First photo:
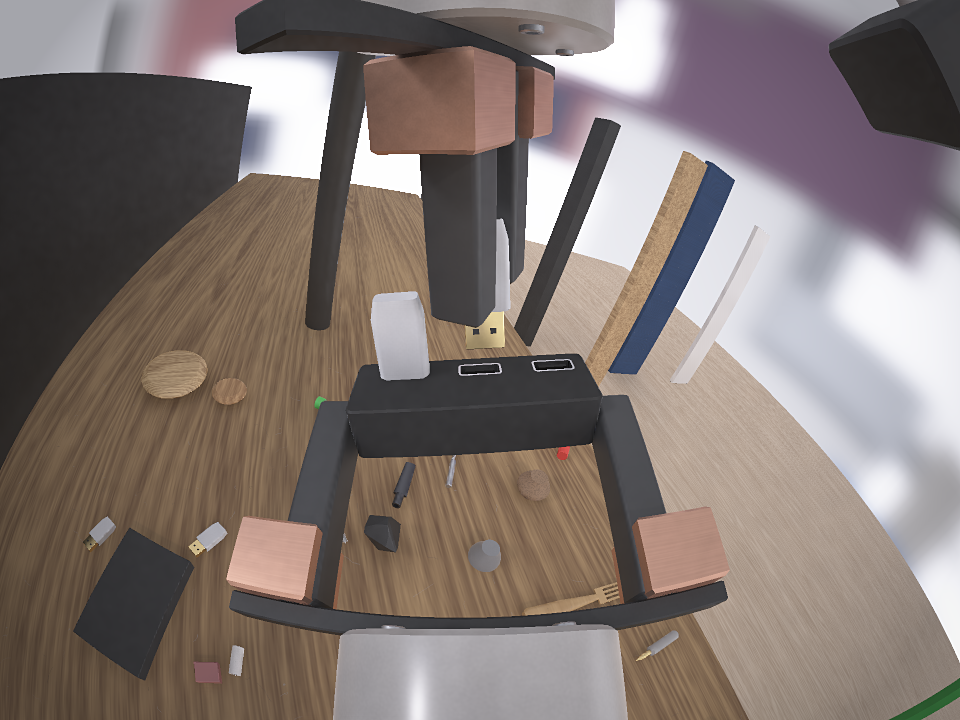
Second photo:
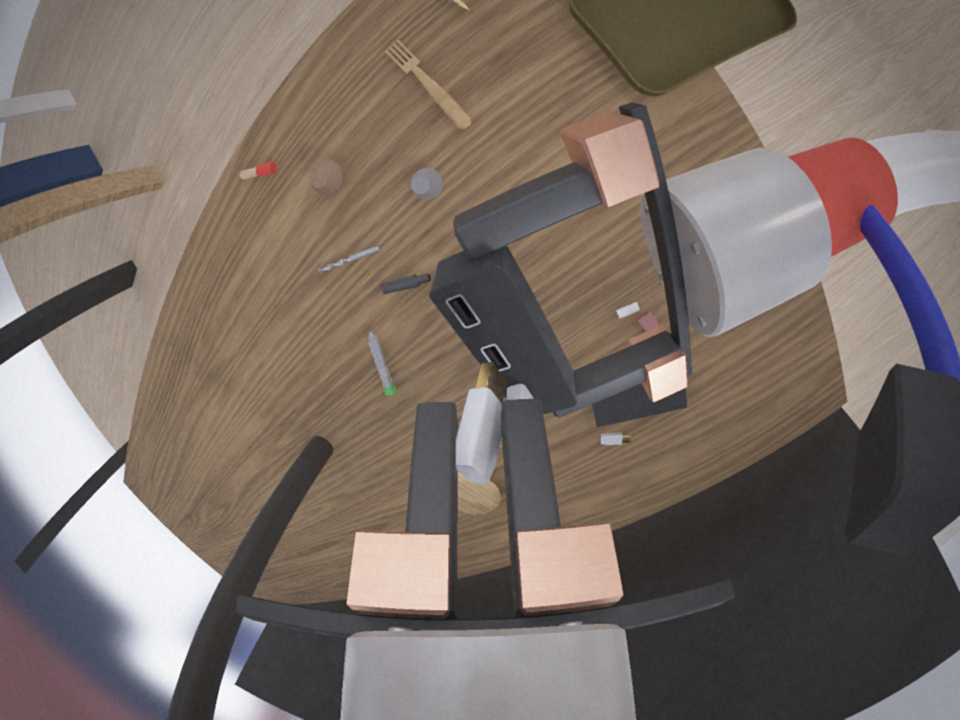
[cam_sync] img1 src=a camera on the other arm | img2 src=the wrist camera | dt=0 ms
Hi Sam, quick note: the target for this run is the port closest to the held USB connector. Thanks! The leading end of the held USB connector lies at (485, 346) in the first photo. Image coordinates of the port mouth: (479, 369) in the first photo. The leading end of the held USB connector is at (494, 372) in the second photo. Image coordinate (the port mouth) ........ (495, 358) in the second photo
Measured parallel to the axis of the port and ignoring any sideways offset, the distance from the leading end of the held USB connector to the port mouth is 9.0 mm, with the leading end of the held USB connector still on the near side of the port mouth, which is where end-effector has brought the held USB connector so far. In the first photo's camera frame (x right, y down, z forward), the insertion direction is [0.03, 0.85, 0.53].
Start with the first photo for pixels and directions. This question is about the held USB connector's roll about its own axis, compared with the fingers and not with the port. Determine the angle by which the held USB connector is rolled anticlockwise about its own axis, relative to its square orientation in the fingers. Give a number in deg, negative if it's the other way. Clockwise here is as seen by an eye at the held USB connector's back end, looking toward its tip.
27
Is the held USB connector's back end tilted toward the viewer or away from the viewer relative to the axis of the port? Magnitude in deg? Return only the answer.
away, 9°
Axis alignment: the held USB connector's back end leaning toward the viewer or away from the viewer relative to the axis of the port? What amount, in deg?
away, 9°
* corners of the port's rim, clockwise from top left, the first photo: (460, 366), (498, 364), (500, 372), (460, 374)
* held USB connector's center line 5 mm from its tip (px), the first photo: (484, 331)
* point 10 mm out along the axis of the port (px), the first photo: (479, 342)
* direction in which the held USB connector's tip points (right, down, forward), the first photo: [0.05, 0.92, 0.39]
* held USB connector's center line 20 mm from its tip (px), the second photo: (483, 421)
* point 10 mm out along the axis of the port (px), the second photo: (494, 378)
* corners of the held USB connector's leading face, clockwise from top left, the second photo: (481, 363), (493, 361), (507, 381), (496, 383)
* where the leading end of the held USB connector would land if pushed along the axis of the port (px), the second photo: (495, 354)
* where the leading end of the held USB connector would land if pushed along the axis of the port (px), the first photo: (485, 370)
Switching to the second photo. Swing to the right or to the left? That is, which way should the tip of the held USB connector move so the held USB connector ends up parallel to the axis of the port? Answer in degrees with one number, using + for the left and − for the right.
8
